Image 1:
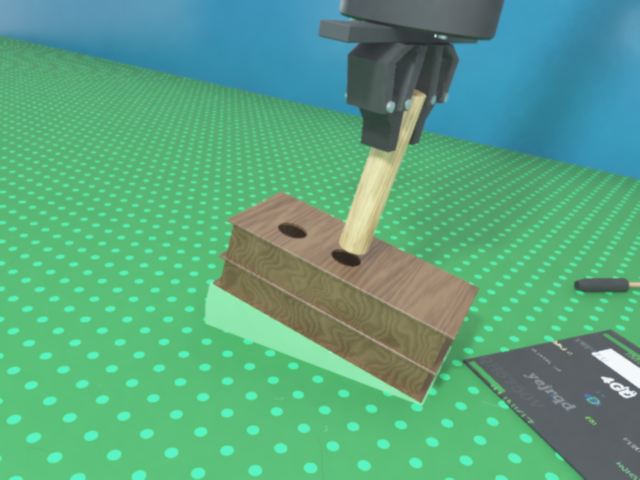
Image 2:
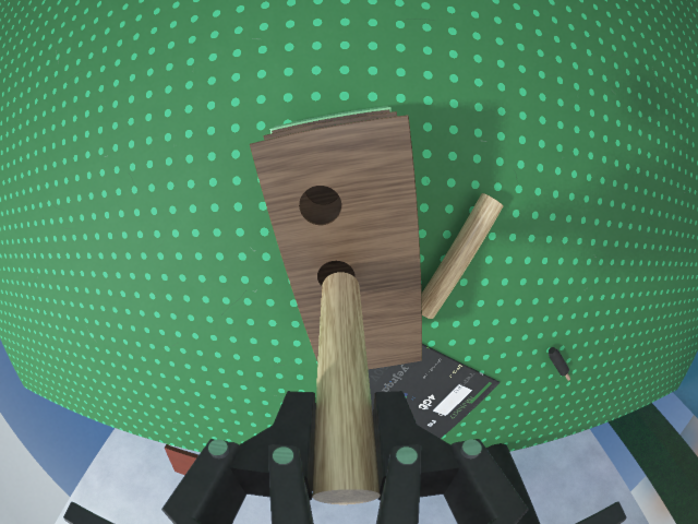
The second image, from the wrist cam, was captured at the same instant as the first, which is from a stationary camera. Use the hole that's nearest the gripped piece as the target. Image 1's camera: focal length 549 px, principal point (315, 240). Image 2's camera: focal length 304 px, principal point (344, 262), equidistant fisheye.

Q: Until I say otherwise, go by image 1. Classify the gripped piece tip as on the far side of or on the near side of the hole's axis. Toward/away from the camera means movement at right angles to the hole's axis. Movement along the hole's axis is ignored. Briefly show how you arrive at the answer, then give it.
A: Image 1: leading end at (353, 246), hole at (346, 257)
Image 2: leading end at (340, 287), hole at (336, 276)
Let g be the gap along the axis, d the offset away from image 1's camera, and s the offset to the right in image 1
s ≈ 1.5 mm
In image 1 it looks 7.2 mm out along the axis: 0.88 g + 0.48 d = 7.2
In image 2 it looks 2.0 mm across the axis (right is positive): 0.9 d + 0.43 s = 2.0
Solving: g = 7.4 mm, d = 1.5 mm
Answer: Far side
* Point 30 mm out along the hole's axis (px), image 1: (363, 209)
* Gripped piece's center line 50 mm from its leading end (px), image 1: (383, 162)
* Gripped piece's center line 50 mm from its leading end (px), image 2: (343, 382)
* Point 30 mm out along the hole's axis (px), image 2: (336, 322)
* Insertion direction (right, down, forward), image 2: [-0.03, -0.52, 0.85]
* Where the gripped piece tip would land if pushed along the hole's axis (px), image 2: (340, 278)
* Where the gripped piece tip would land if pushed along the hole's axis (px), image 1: (349, 257)
